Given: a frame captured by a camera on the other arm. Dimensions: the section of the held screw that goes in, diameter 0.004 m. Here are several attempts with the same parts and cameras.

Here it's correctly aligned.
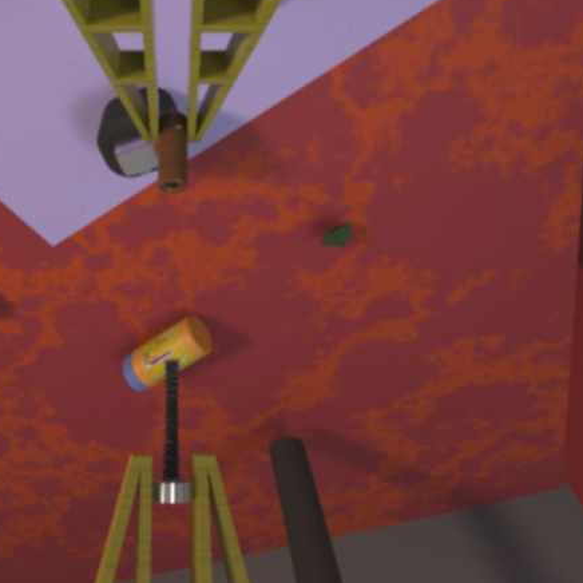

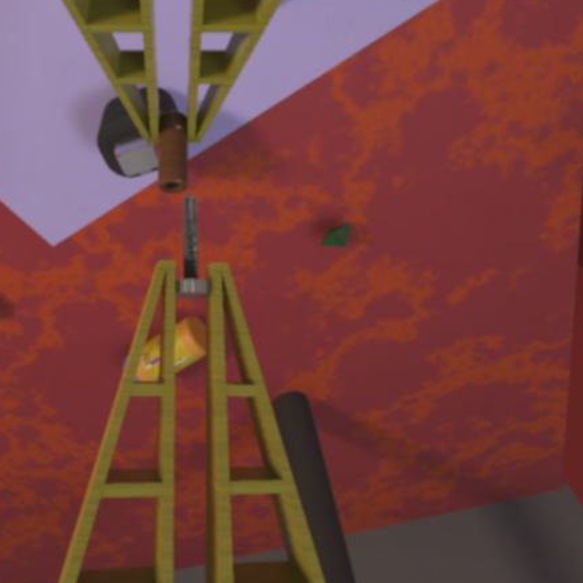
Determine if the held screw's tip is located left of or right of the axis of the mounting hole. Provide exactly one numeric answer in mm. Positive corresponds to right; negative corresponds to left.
4.8

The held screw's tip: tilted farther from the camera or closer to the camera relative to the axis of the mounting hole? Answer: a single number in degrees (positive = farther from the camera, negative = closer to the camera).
-1

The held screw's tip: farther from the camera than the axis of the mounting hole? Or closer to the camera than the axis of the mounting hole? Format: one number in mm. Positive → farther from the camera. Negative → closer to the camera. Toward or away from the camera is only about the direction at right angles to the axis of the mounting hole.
-1.5
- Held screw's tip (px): (189, 198)

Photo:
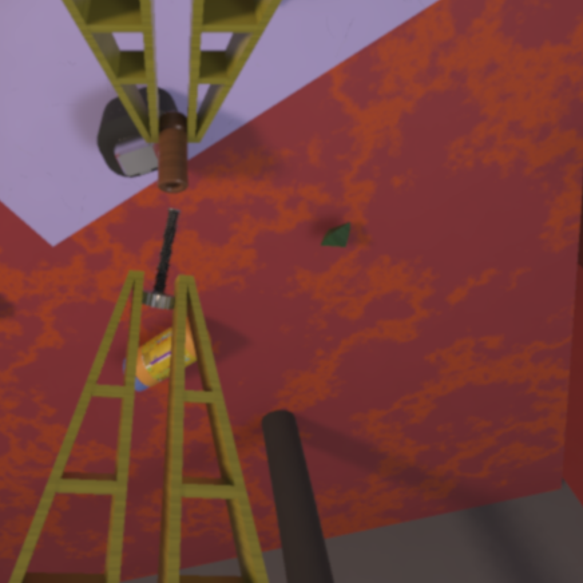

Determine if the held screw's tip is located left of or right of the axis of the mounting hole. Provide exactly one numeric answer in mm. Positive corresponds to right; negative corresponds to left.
0.4

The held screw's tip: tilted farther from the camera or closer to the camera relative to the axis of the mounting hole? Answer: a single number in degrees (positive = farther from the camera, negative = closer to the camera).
-17

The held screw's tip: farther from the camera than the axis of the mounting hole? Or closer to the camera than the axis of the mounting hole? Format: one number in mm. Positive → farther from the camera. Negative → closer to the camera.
2.1
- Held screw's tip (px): (174, 209)

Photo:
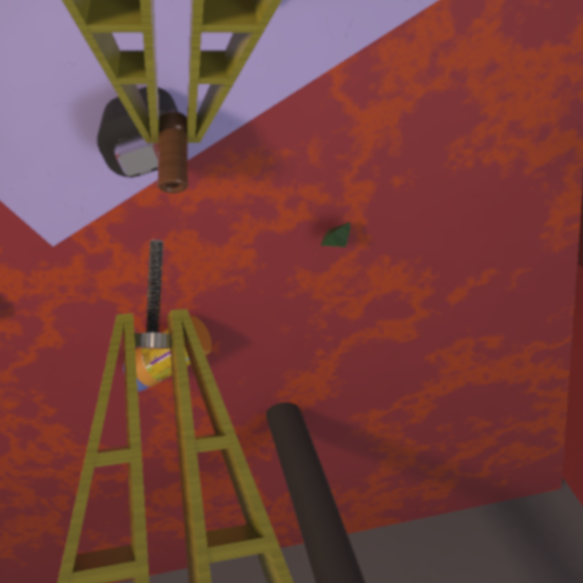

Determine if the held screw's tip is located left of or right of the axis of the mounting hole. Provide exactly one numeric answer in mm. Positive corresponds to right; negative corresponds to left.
-4.2

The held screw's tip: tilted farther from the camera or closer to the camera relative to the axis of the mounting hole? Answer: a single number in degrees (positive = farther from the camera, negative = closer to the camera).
-4

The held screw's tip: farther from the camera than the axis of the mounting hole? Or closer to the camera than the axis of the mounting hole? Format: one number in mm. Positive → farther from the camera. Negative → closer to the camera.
0.9
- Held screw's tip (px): (156, 241)

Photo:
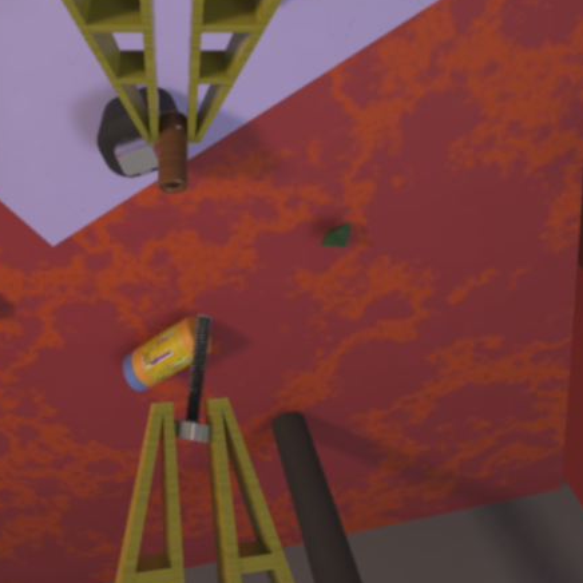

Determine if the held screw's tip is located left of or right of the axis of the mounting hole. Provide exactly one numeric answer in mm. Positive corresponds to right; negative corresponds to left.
8.0

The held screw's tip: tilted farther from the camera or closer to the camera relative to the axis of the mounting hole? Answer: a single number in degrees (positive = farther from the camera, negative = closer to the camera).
2

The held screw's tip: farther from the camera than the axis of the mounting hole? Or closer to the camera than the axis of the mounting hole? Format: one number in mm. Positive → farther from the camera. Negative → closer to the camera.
2.7
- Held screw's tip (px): (204, 316)
